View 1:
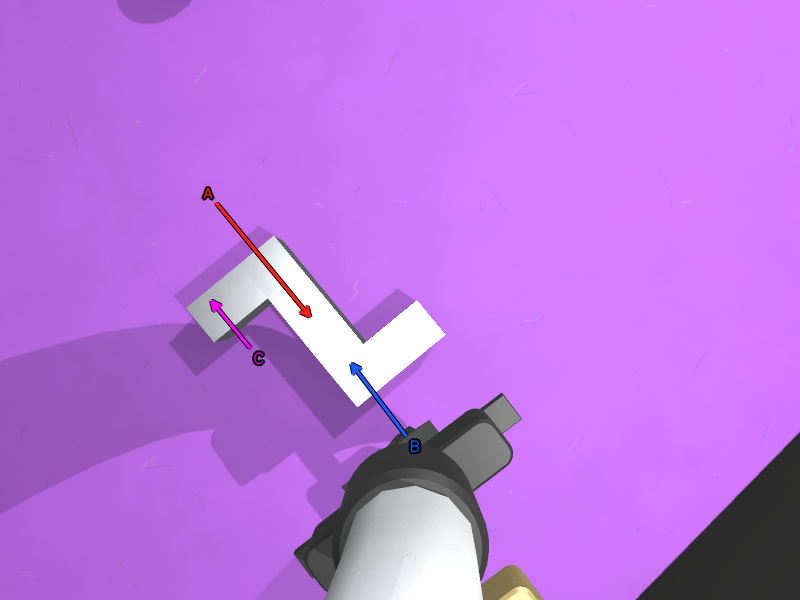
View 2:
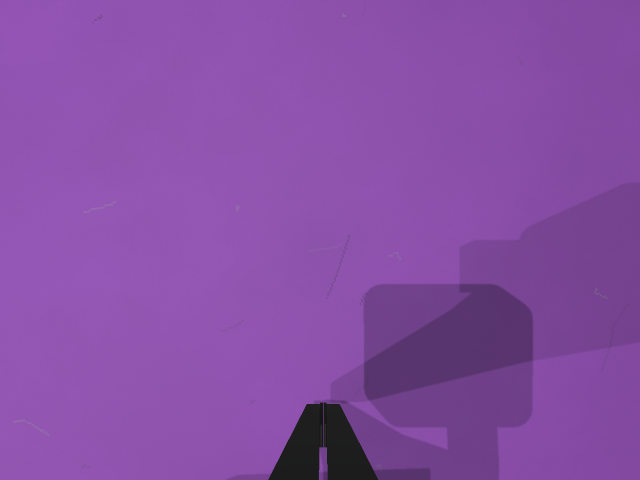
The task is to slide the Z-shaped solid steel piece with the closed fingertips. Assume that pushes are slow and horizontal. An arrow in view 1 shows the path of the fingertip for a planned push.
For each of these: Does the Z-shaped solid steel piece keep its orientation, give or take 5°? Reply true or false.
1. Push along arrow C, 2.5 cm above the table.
false
